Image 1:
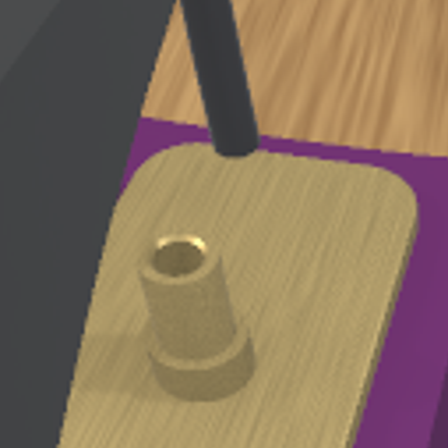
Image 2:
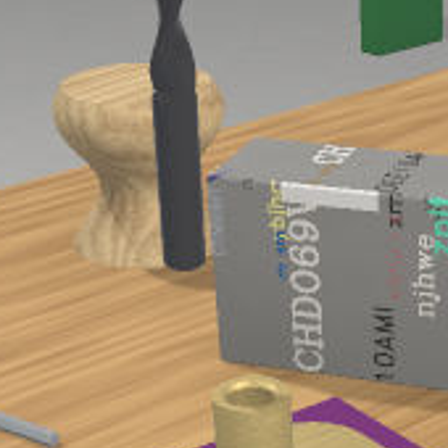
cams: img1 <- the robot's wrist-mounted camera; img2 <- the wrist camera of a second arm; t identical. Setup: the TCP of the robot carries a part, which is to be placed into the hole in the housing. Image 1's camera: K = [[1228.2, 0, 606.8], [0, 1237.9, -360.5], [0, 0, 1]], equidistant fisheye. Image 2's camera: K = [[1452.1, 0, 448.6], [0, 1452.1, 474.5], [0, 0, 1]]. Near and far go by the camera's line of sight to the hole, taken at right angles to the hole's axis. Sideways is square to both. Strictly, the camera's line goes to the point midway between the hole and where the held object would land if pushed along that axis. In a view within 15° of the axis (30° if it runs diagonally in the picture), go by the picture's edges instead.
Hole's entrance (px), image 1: (177, 255)
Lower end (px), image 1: (237, 147)
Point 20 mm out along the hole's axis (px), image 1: (154, 150)
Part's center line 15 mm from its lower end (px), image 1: (217, 56)
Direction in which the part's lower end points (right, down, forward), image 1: [0.04, 0.97, 0.24]
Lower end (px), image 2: (184, 264)
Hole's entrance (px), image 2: (251, 393)
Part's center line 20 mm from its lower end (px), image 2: (177, 143)
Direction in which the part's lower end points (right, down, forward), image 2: [-0.05, 0.82, 0.56]
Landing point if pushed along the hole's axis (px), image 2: (194, 375)
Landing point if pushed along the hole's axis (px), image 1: (255, 250)
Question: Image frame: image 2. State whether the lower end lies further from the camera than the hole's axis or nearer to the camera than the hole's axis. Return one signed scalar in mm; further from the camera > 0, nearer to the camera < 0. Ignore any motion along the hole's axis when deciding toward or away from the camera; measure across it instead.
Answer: 8
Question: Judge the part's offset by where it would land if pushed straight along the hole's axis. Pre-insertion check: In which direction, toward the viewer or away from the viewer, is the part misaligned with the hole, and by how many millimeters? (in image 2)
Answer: Away from the viewer, 8 mm
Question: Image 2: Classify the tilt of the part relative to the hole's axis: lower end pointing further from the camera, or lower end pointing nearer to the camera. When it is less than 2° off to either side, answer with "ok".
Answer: Further
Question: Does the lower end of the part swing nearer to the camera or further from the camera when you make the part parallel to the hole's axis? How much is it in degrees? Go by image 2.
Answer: Nearer, 4°
